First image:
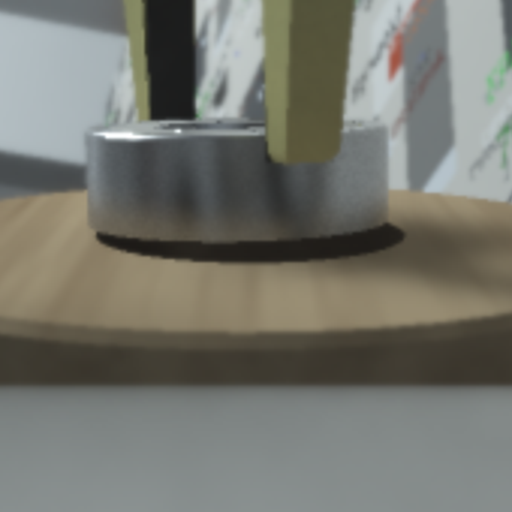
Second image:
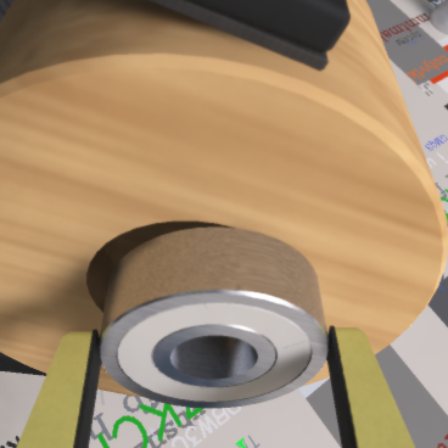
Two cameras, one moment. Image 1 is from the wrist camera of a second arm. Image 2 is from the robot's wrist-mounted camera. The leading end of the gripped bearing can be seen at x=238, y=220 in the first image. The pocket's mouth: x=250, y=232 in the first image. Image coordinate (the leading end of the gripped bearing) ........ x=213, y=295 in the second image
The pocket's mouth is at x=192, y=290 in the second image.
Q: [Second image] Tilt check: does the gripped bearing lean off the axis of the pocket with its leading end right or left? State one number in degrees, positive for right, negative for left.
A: -2.4

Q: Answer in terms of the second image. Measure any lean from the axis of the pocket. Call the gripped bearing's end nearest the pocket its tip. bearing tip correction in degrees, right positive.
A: 2.4

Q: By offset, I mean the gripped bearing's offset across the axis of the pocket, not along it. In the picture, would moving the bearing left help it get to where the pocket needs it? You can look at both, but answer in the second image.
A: Yes

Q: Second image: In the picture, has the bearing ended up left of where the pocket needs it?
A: No
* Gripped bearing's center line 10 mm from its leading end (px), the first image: x=236, y=130
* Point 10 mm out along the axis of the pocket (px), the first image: x=250, y=142
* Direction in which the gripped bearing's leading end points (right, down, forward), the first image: [0.02, 0.99, 0.17]
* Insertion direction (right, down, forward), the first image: [0.00, 0.98, 0.20]
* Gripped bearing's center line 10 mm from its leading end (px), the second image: x=214, y=354
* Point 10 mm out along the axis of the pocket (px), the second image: x=188, y=348
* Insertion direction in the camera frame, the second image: [0.02, -0.65, 0.76]
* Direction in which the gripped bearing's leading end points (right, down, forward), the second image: [-0.02, -0.65, 0.76]
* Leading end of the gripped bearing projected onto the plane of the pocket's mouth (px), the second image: x=213, y=290
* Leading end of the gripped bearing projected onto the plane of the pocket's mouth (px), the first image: x=238, y=227

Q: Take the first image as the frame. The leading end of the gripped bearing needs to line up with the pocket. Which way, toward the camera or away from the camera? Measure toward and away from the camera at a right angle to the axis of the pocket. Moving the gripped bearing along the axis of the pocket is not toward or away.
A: Toward

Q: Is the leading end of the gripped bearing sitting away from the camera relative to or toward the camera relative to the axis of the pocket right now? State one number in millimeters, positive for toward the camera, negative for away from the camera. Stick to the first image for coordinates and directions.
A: -3.2
